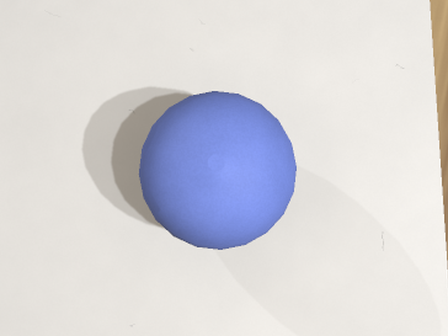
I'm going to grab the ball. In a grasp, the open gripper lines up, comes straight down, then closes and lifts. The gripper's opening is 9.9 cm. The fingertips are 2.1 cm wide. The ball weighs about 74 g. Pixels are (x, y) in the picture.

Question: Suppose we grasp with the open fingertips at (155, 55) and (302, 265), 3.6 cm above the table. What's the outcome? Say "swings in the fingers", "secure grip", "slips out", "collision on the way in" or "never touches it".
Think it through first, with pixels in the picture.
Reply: Way in: clear.
The fingers overlap it by 2.5 cm from their tips.
Width at the pads: 5.9 cm
Once gripped, the pads press on it about 10° from head-on.
Weight: about 74 g
Center of mass: (217, 171), 0.6 cm horizontally from the middle of where it's gripped
The pads can hold that.
Answer: secure grip
